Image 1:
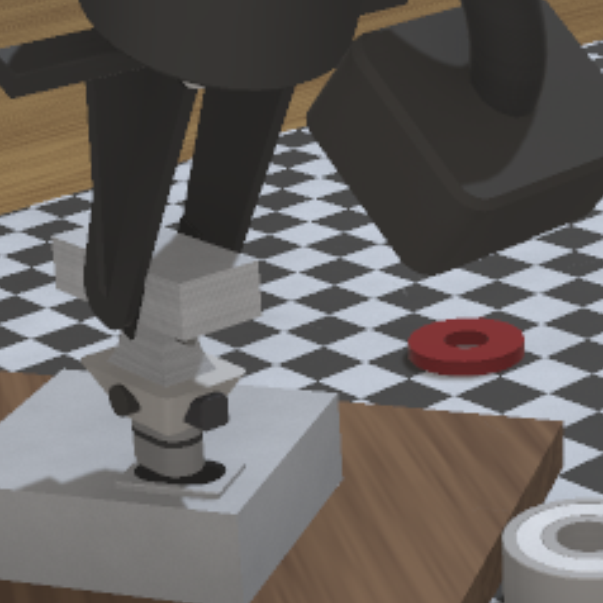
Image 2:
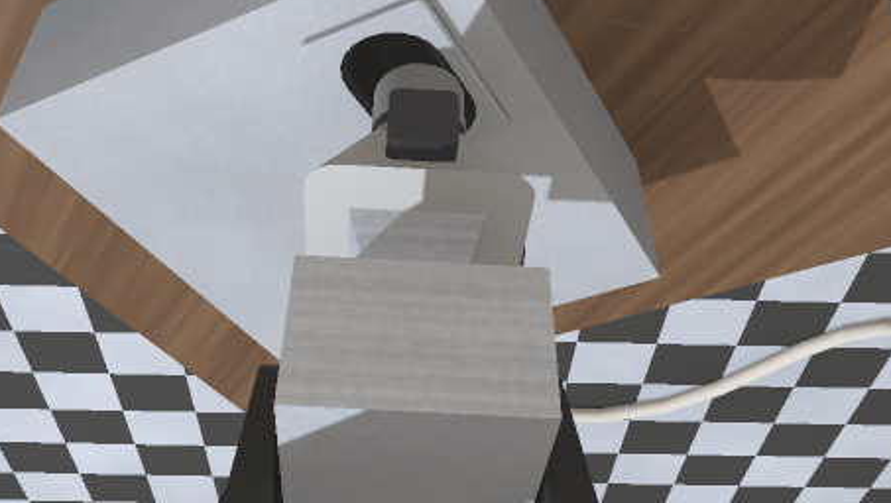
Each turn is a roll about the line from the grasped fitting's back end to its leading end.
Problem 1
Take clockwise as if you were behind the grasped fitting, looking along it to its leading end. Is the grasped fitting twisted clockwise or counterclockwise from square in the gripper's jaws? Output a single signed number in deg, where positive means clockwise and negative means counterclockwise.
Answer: 0
